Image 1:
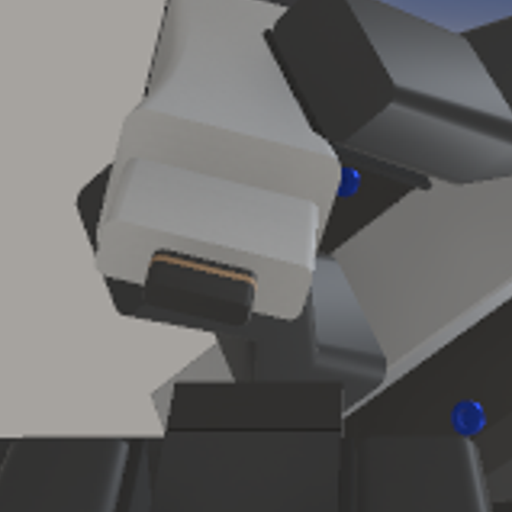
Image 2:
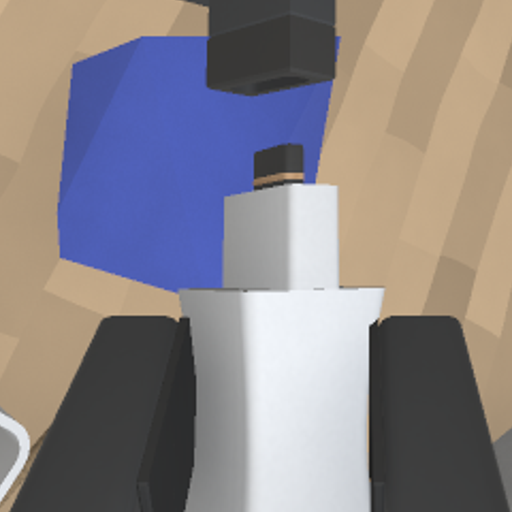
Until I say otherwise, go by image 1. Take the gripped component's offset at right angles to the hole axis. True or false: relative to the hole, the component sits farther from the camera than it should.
False
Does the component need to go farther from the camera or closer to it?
Farther from the camera, by 6 mm.
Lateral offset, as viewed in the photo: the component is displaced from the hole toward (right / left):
Left
